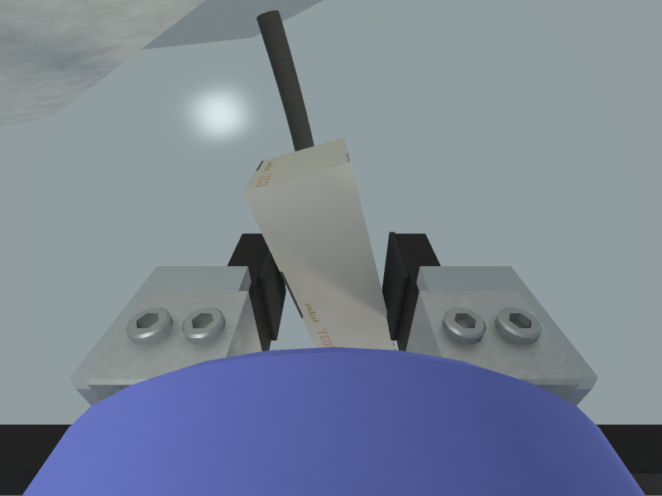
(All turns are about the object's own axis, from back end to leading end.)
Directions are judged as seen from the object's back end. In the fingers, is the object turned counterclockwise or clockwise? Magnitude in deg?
counterclockwise, 15°

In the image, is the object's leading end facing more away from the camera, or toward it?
away

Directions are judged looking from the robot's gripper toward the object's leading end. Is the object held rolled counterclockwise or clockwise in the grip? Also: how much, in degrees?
counterclockwise, 15°

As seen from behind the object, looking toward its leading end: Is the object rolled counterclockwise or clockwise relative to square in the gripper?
counterclockwise
